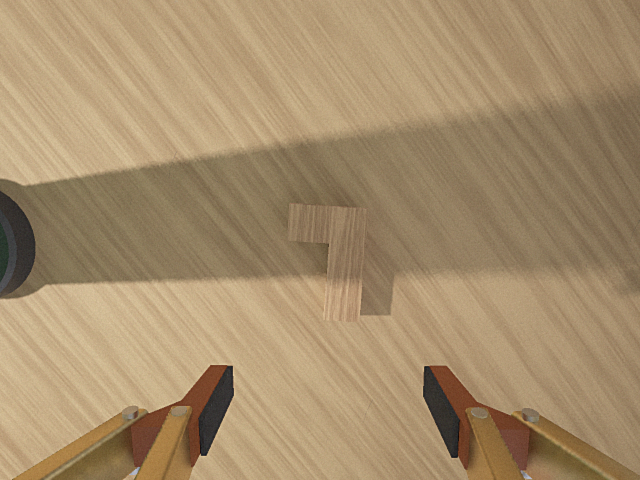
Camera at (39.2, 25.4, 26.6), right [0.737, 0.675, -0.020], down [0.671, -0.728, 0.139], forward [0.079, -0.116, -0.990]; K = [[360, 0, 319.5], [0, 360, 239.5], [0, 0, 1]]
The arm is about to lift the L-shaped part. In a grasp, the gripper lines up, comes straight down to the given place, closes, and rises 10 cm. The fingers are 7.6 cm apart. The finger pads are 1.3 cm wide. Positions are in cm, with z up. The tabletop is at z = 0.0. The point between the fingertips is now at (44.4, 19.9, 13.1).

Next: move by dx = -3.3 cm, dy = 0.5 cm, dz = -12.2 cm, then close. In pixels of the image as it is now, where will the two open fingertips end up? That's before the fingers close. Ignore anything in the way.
(247, 259) and (351, 258)

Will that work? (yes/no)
no
